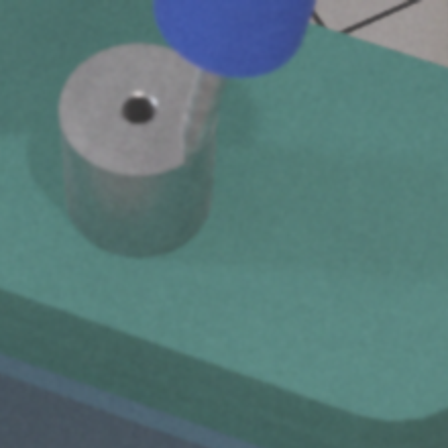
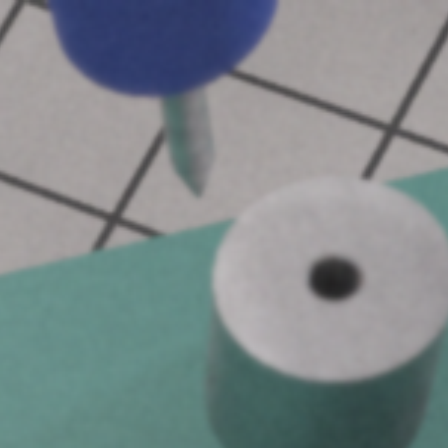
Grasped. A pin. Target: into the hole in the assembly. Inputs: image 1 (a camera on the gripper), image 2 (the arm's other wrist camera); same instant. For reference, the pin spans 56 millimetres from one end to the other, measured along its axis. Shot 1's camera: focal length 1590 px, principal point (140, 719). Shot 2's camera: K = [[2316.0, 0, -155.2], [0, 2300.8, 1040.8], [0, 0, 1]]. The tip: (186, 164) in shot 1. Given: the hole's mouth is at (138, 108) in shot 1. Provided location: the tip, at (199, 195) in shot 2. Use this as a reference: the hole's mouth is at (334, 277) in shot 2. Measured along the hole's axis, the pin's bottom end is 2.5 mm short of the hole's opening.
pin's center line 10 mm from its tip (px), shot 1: (210, 81)
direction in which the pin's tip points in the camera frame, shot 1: [-0.15, 0.29, 0.94]
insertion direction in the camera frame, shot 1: [0.00, 0.31, 0.95]
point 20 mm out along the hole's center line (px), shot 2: (376, 24)
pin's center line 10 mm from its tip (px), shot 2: (180, 88)
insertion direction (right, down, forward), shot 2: [0.10, 0.29, 0.95]
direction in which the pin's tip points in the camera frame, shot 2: [0.24, 0.22, 0.95]
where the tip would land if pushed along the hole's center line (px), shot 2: (197, 224)
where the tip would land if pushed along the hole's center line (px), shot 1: (185, 183)
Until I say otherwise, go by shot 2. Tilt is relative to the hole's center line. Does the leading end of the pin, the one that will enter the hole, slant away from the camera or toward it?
away
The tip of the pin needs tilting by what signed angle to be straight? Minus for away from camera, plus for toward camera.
+5°
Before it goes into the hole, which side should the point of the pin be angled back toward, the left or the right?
It should be angled back toward the left.
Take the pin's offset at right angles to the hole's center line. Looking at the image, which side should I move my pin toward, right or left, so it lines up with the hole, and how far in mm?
Right, 8.0 mm
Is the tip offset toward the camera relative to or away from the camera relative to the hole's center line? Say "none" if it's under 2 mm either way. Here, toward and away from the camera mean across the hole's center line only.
away
